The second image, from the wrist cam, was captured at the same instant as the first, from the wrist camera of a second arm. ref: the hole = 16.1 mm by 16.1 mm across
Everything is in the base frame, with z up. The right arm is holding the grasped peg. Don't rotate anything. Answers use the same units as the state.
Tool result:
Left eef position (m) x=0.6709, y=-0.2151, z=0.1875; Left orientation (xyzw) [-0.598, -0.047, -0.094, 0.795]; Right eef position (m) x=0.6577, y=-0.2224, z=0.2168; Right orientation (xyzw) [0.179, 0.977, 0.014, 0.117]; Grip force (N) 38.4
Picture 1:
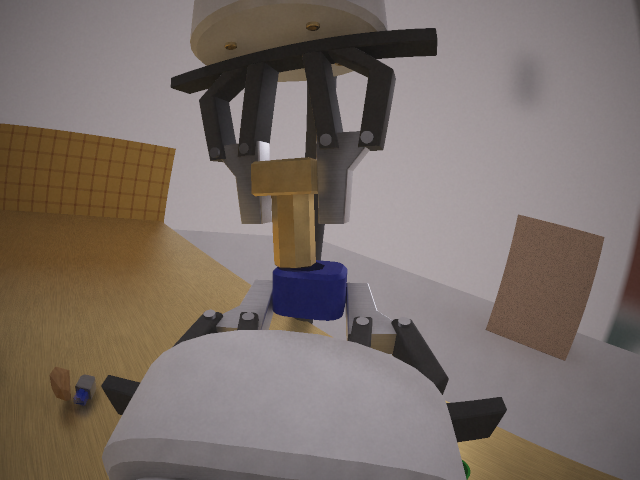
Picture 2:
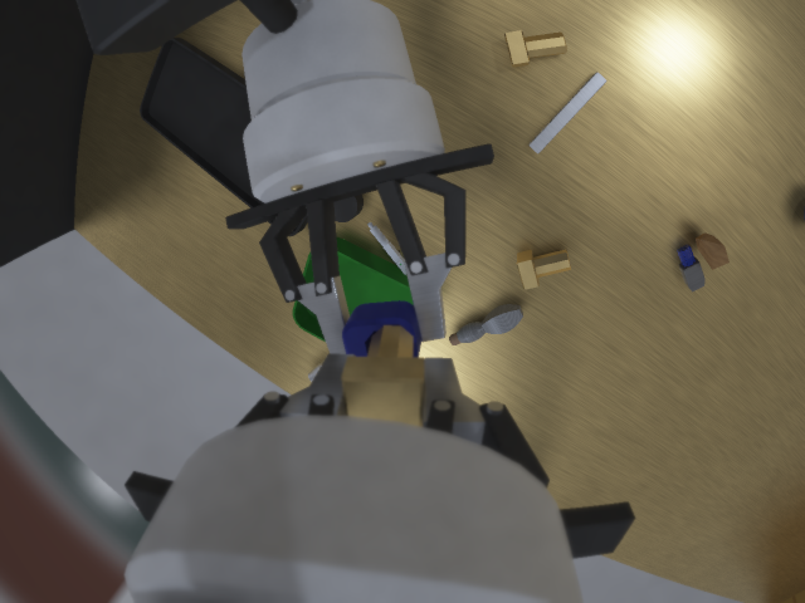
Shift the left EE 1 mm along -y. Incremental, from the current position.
x=0.0000, y=-0.0010, z=0.0000
